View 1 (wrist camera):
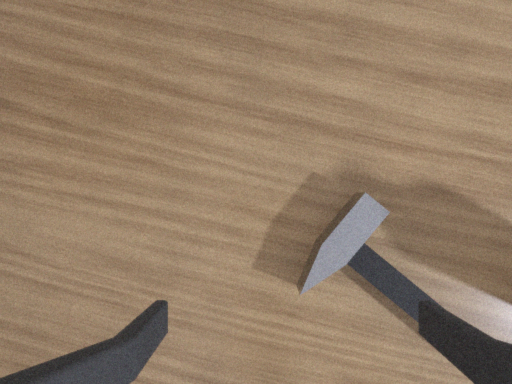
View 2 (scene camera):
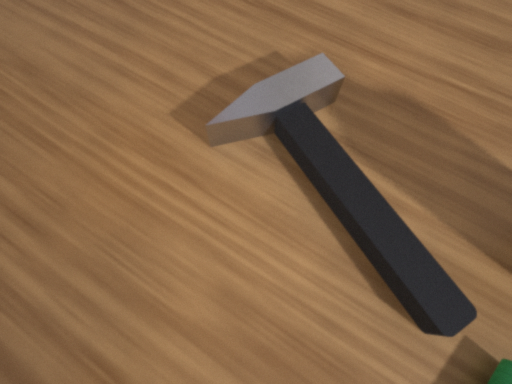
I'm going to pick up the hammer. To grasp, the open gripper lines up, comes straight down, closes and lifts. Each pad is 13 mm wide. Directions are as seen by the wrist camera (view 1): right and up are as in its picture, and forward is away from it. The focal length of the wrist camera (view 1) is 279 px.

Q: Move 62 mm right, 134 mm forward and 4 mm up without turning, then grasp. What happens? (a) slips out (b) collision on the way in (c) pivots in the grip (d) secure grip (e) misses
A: d

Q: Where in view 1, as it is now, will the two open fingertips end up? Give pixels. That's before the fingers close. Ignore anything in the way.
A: (288, 242) and (399, 242)
